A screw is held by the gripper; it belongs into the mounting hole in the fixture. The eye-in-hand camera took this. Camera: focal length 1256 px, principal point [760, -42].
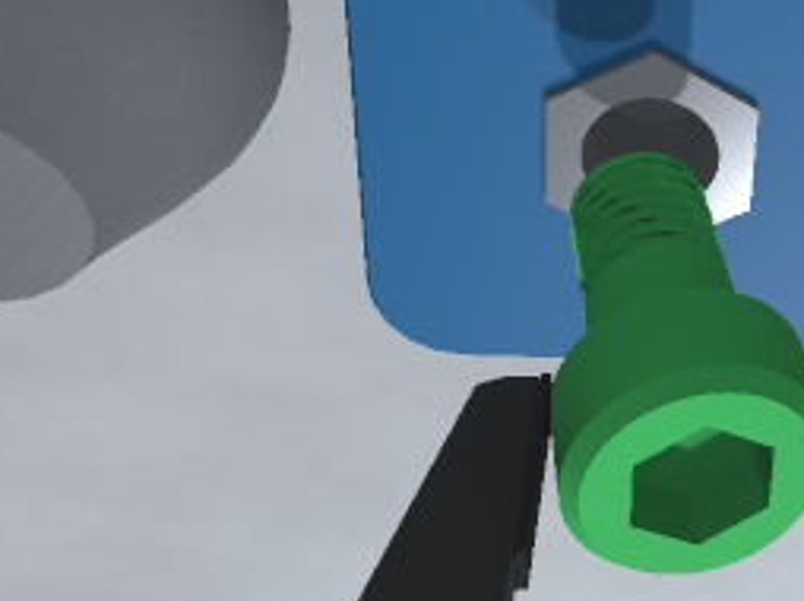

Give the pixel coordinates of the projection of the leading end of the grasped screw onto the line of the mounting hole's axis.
[646, 217]

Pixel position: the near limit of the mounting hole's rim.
[654, 98]

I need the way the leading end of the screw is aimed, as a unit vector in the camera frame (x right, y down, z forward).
[-0.23, -0.43, 0.87]

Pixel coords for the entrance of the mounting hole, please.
[650, 157]

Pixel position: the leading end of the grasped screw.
[636, 204]

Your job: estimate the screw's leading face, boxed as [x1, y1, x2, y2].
[574, 152, 698, 255]

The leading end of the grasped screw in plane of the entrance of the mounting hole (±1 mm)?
No

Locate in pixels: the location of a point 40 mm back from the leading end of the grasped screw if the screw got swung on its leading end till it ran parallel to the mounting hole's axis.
[613, 487]

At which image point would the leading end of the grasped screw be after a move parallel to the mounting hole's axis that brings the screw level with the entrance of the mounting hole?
[641, 145]

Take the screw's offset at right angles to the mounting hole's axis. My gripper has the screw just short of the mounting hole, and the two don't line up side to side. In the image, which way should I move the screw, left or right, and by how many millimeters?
Right, 1 mm

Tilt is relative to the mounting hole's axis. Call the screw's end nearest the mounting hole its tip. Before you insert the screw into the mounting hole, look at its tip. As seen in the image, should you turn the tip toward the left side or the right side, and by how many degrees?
The right side, 11 degrees

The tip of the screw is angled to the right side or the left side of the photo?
It is angled to the left side.

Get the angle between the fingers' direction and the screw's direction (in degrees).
11°

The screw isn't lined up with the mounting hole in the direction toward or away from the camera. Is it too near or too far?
Too near

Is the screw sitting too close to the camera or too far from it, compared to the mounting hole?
Too close

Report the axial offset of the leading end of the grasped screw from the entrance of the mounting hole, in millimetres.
12 mm
